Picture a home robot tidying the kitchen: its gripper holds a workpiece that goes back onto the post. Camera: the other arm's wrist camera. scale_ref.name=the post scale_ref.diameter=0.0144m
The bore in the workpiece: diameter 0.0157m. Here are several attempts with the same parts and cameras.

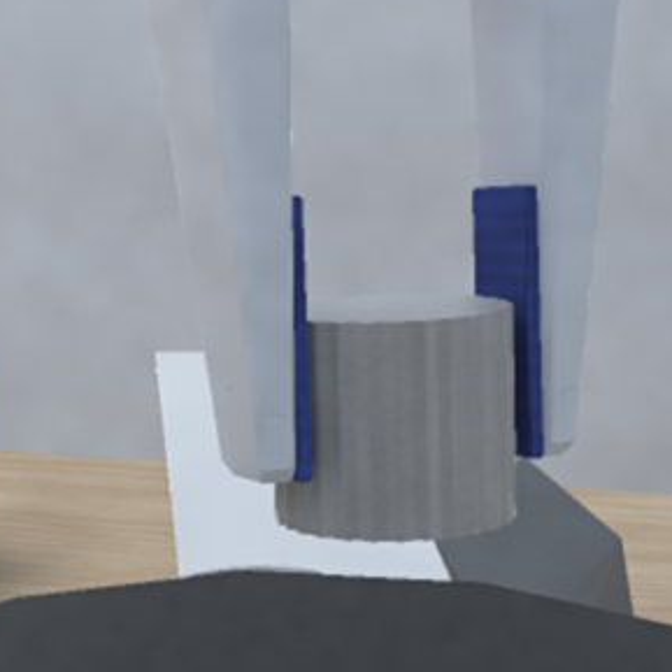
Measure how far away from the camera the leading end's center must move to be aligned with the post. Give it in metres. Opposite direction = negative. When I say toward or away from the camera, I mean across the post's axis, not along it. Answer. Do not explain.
-0.0053
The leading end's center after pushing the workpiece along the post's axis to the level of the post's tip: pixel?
x=396, y=565

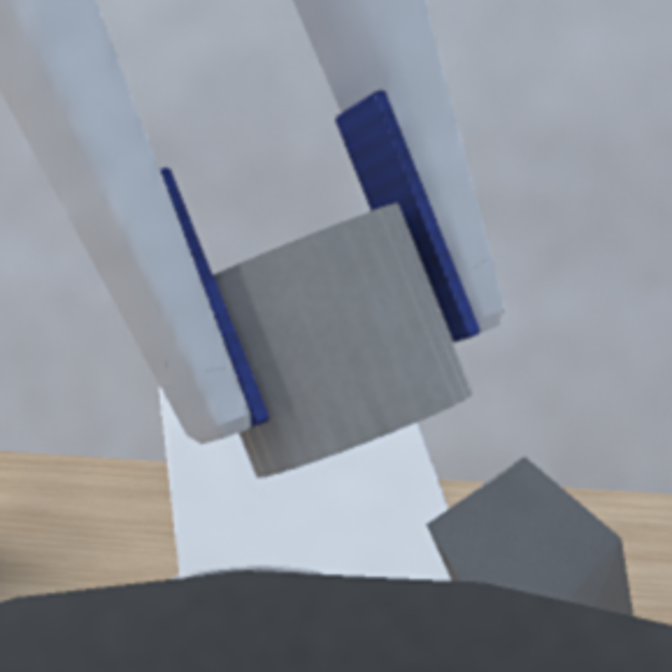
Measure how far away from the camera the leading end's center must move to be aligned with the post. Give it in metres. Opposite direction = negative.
-0.0107
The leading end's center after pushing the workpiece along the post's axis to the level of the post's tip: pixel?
x=367, y=553

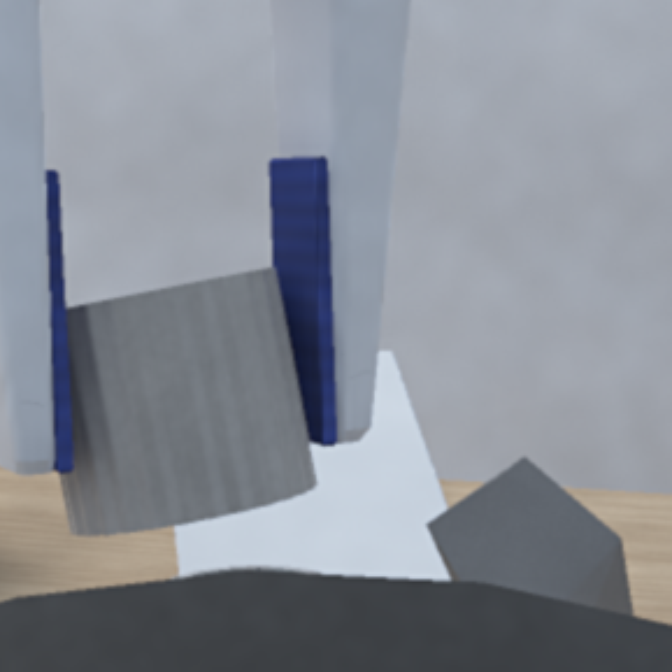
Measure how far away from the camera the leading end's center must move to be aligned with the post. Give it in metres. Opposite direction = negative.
0.0049
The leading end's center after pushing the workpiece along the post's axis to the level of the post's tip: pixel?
x=197, y=598

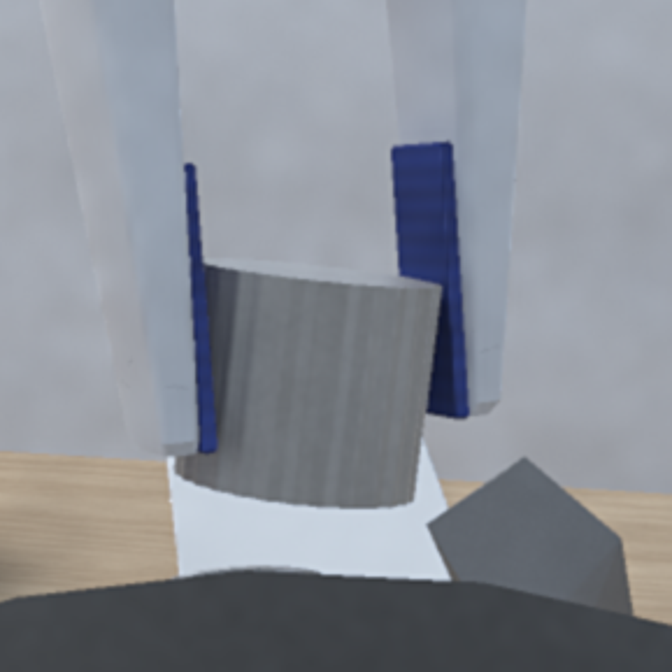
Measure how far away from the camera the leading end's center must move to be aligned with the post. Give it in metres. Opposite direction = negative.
-0.0021
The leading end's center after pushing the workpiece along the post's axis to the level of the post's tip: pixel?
x=296, y=576

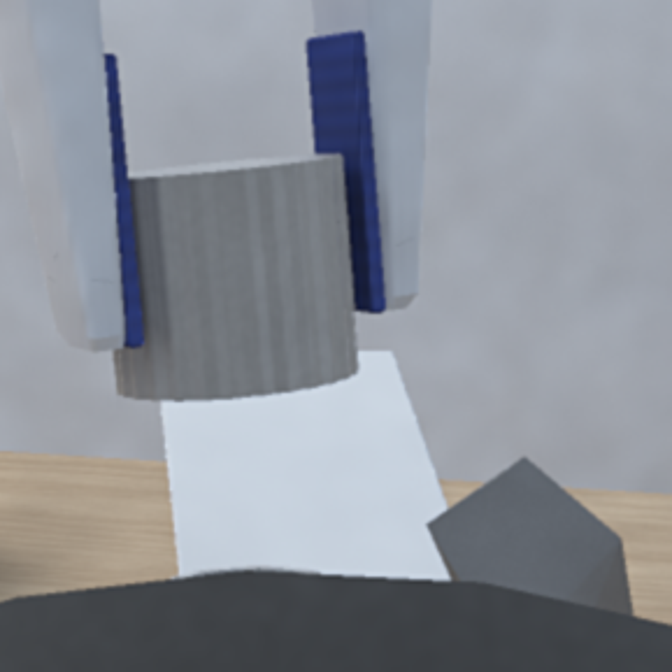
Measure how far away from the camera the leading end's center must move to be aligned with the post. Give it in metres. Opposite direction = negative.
-0.0017
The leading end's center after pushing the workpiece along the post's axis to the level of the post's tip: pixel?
x=244, y=578

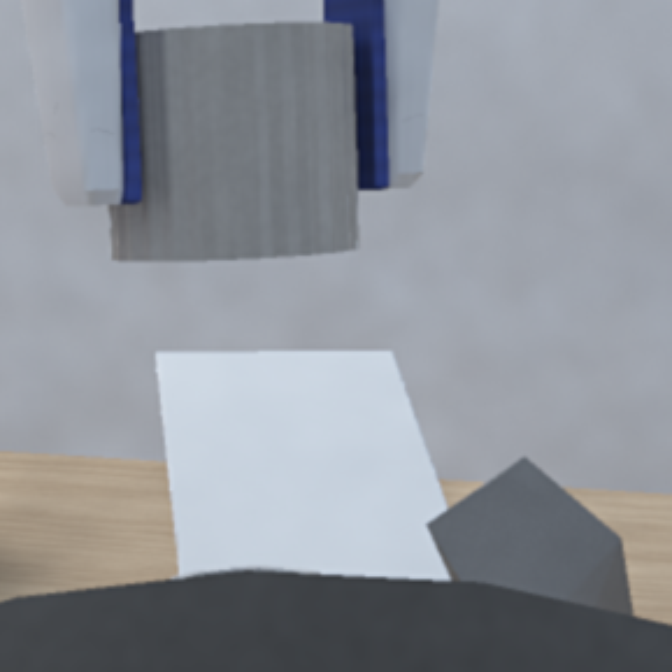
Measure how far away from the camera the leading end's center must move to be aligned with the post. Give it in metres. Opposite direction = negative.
0.0000
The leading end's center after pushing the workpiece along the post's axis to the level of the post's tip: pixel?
x=247, y=583

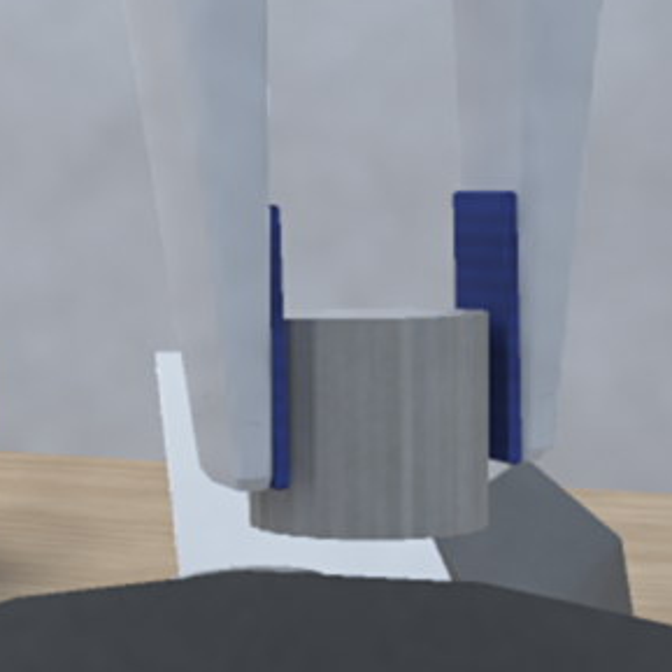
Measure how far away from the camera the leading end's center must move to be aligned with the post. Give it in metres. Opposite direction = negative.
-0.0049
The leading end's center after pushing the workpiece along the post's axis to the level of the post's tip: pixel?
x=369, y=567

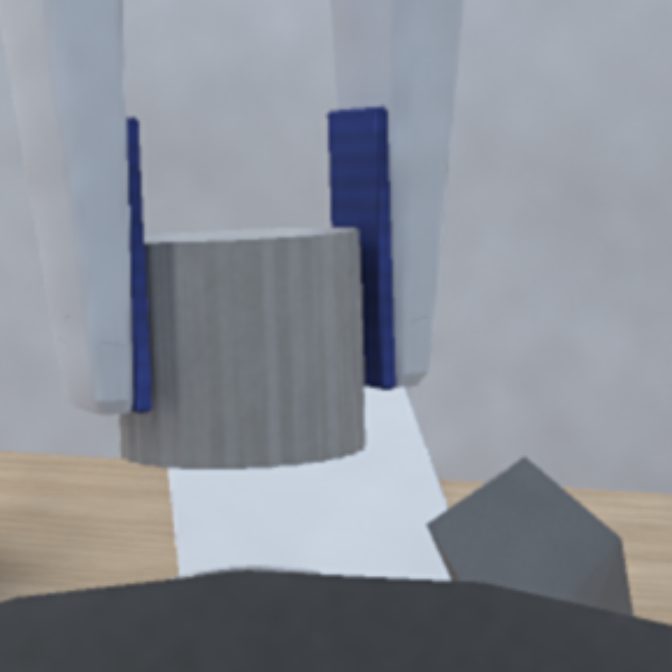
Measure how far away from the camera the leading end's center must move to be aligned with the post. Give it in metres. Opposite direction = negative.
0.0001
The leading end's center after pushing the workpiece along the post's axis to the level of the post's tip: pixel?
x=247, y=583
